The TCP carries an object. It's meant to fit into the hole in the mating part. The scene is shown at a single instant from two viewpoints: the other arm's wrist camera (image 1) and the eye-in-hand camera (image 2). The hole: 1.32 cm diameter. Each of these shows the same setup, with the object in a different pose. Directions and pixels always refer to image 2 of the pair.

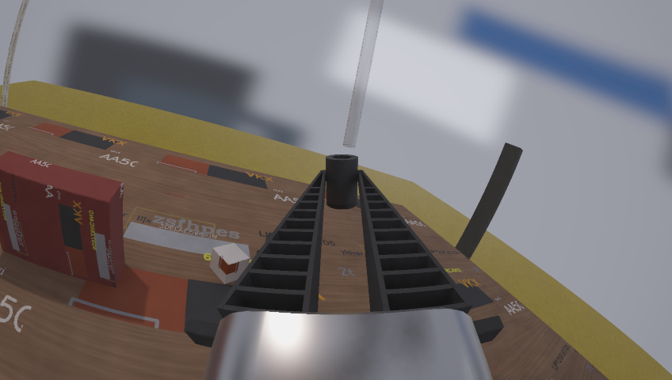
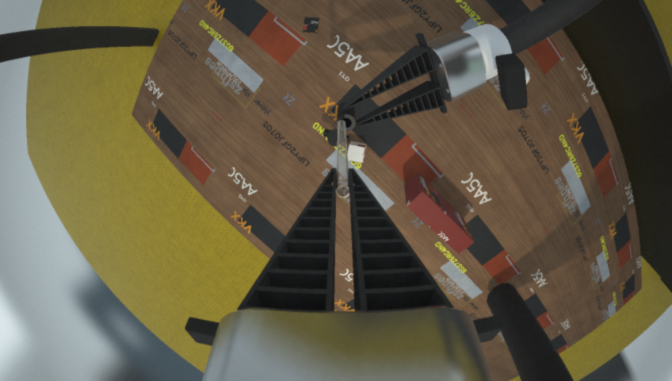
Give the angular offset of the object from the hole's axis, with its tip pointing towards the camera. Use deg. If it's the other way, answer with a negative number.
-12

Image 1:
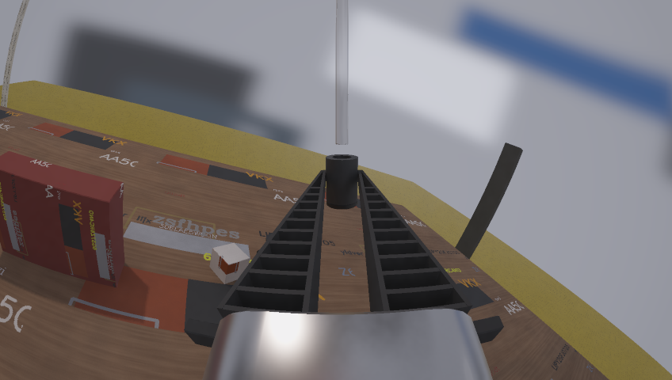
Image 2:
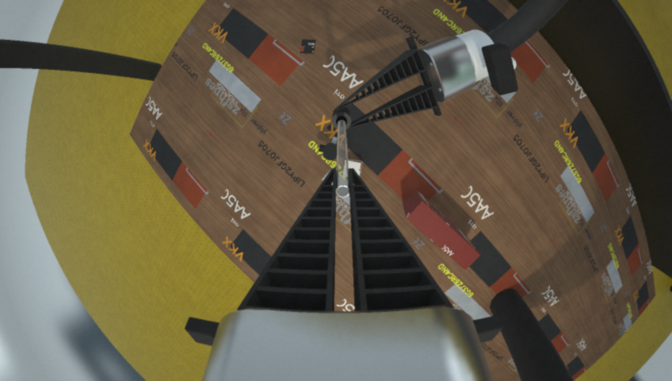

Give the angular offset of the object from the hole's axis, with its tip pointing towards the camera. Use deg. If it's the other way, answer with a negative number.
0
